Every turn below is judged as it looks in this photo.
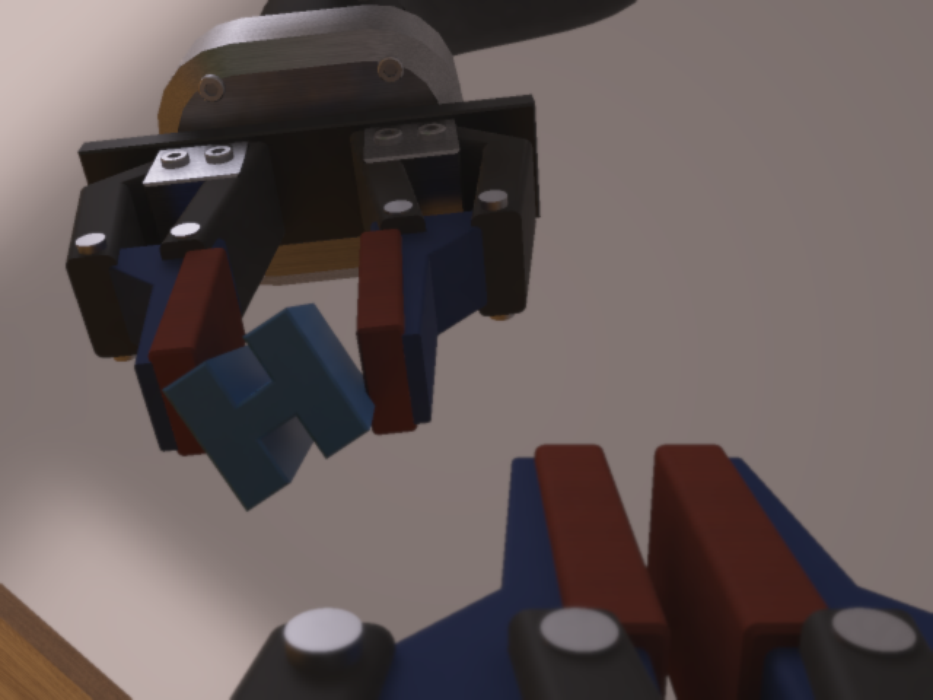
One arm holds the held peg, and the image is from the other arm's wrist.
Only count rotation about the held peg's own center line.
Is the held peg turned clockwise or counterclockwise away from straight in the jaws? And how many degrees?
Counterclockwise, 27 degrees
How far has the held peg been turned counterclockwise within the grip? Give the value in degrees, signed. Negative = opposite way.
27
